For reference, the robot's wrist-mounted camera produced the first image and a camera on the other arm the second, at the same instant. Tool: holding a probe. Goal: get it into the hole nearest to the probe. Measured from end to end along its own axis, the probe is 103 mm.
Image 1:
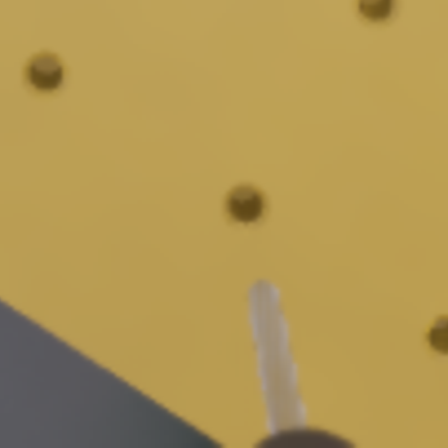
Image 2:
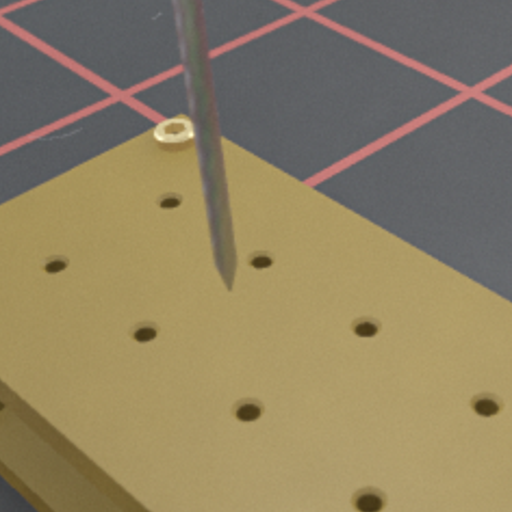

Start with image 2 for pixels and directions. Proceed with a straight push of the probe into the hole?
Yes. It's lined up and straight, so guide it straight in.
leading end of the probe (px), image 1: (260, 281)
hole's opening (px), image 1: (246, 207)
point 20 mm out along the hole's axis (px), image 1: (261, 291)
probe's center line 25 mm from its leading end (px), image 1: (284, 408)
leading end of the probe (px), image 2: (230, 290)
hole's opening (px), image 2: (248, 409)
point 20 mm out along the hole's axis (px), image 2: (227, 277)
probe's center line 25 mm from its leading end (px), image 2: (196, 65)
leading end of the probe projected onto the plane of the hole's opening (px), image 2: (248, 408)
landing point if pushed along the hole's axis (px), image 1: (246, 205)

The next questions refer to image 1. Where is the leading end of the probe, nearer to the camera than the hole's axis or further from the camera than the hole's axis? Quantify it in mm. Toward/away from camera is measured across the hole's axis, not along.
nearer, 0.2 mm
